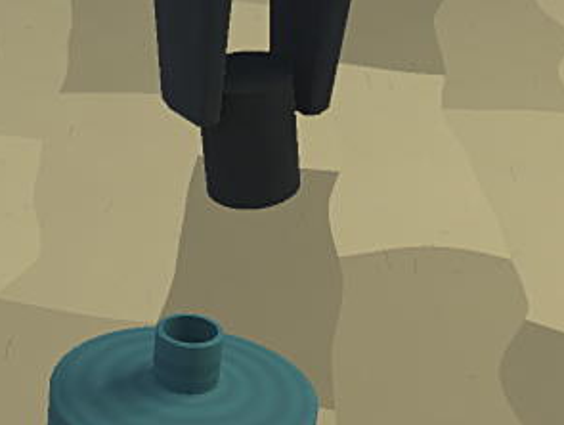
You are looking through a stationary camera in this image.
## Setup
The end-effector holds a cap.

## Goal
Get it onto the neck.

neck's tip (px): (190, 329)
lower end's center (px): (253, 186)
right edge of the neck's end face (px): (224, 333)
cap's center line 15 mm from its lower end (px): (247, 117)
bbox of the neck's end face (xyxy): [156, 312, 224, 346]
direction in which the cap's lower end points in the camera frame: [0.13, 0.84, 0.53]
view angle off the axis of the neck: 61 deg
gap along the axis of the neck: 34.6 mm
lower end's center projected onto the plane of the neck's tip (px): (235, 342)
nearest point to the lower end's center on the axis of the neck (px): (205, 174)
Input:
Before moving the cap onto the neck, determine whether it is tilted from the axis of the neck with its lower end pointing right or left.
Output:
right
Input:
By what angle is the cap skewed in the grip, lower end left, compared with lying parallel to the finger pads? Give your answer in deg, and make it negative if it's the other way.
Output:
-11
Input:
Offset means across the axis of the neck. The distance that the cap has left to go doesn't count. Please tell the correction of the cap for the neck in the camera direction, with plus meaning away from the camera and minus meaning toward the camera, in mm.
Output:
+3.4 mm
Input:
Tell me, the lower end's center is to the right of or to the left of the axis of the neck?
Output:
right
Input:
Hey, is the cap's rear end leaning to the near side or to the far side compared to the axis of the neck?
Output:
near side
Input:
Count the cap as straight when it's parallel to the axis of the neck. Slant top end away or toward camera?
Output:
away
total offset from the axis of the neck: 10.1 mm
